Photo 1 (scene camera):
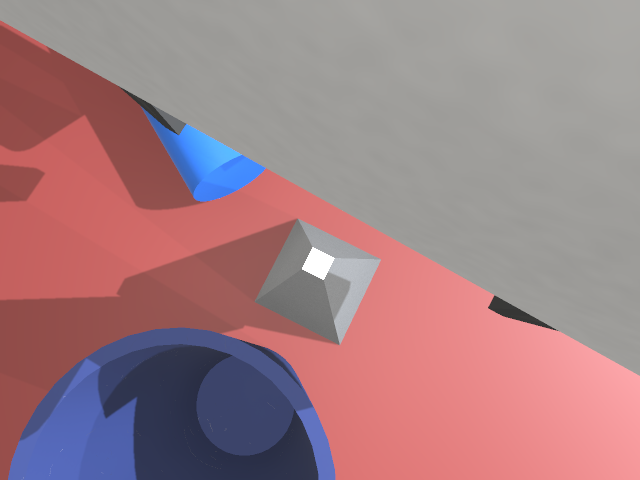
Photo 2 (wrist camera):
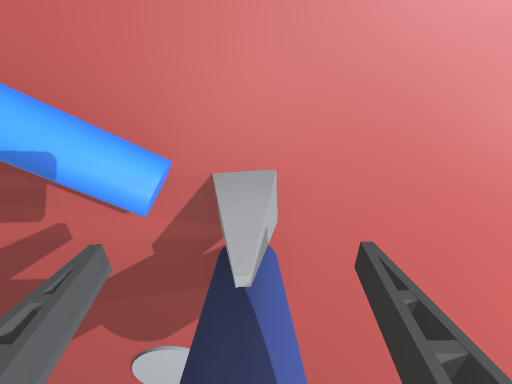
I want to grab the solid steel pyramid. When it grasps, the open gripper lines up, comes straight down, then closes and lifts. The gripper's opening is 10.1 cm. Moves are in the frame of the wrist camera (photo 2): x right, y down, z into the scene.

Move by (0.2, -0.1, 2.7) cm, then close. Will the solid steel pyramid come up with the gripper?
Yes.

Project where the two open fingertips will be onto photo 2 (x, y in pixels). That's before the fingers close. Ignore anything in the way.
(142, 241) and (341, 239)
